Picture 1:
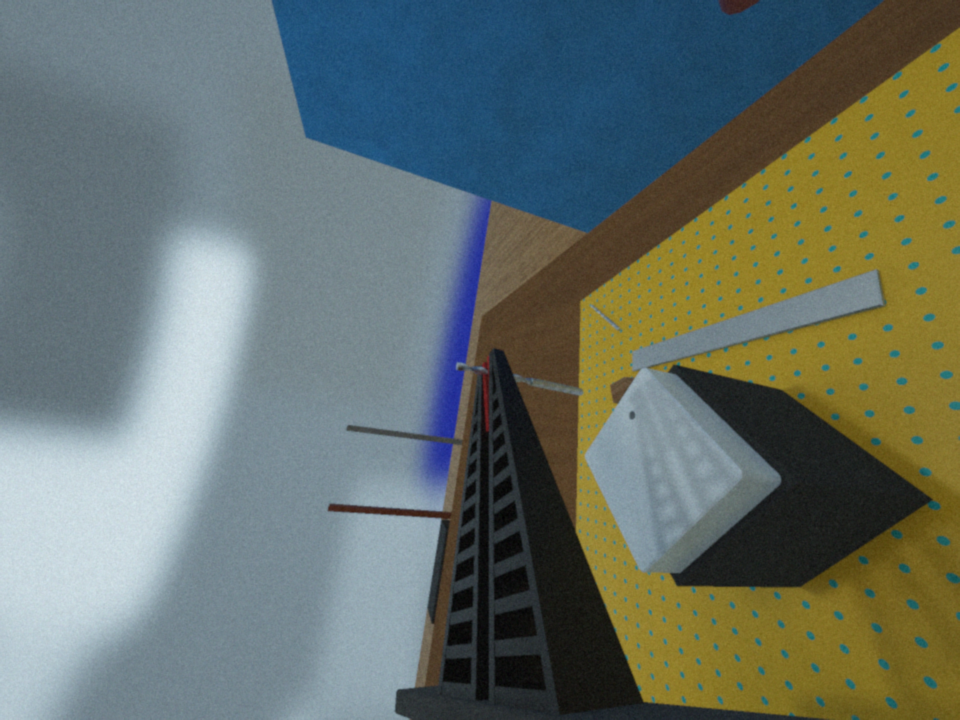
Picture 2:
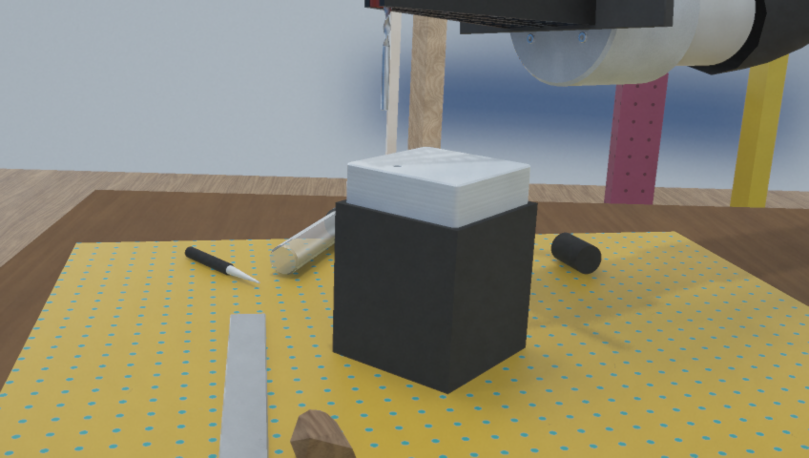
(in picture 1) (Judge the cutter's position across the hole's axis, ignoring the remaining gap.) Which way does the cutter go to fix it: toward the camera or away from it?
Toward the camera, 4.7 mm.

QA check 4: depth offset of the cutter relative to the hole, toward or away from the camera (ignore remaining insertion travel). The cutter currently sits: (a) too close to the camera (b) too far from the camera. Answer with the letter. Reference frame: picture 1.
b

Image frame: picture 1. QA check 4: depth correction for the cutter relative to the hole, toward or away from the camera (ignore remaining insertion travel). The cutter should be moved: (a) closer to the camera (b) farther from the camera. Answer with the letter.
a

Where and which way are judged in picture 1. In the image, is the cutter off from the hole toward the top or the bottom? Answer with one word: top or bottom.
top

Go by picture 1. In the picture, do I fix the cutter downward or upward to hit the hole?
Fix it downward in the picture.

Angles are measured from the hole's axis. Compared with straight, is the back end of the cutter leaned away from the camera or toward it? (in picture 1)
Toward the camera

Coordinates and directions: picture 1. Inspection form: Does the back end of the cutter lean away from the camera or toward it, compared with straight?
The back end leans 7° toward the camera.
